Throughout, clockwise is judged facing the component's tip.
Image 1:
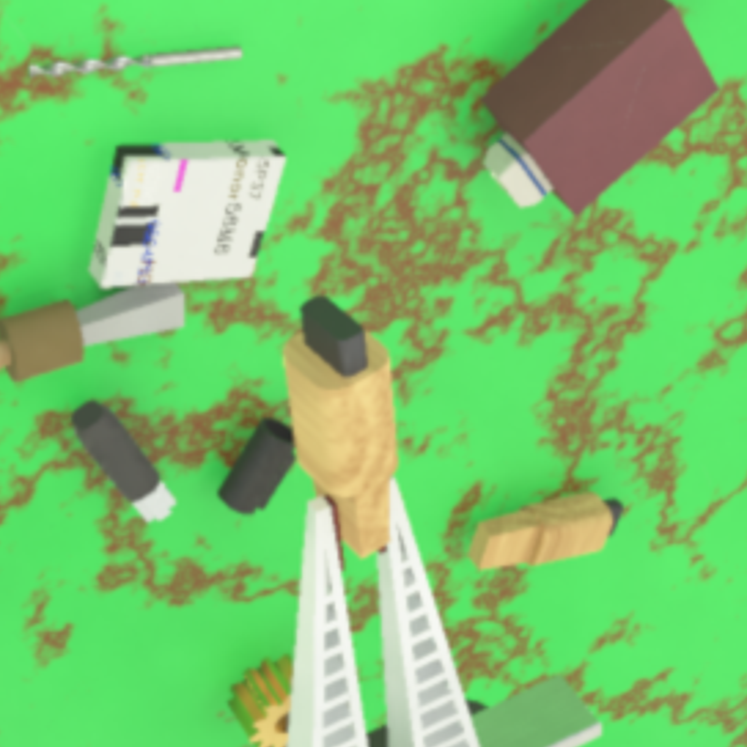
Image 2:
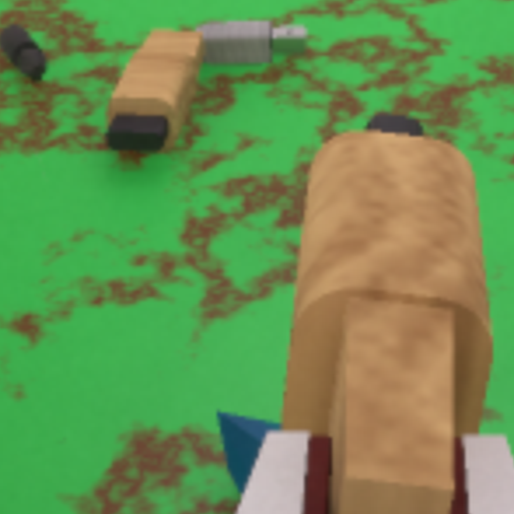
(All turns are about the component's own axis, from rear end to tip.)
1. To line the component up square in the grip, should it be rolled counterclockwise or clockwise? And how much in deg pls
Clockwise, 8°
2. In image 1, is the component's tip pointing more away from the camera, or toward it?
Toward
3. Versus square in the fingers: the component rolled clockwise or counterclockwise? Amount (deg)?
Counterclockwise, 8°
